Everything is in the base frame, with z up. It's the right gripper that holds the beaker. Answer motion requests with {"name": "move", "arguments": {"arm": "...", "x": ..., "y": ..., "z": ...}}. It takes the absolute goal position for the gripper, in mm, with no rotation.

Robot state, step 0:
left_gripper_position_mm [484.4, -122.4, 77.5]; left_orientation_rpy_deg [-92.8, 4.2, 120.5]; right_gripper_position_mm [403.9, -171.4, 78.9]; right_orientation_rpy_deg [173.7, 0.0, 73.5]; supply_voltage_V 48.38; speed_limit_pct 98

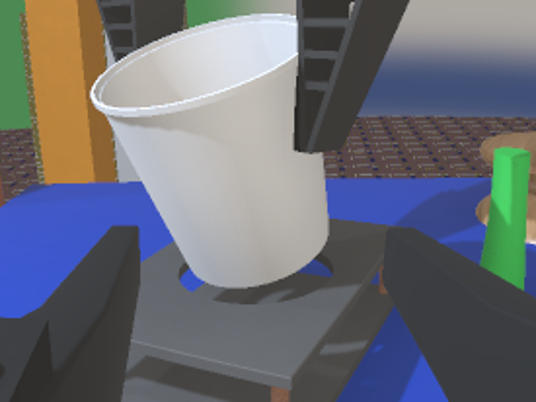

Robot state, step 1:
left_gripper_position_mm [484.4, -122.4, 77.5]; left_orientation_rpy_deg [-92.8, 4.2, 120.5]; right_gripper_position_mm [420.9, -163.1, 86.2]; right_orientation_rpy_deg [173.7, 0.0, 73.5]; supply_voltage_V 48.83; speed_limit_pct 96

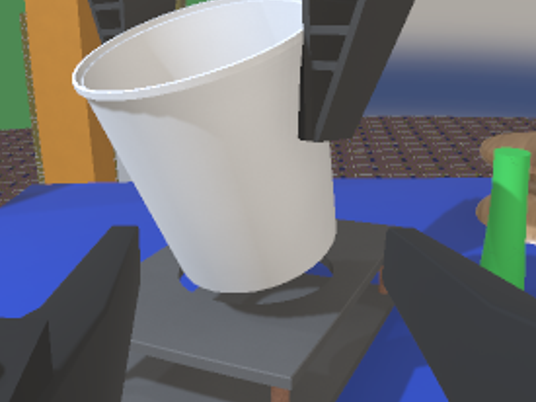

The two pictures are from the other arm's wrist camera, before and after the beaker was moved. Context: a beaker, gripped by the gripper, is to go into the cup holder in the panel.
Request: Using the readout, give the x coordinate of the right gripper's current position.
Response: 420.9 mm
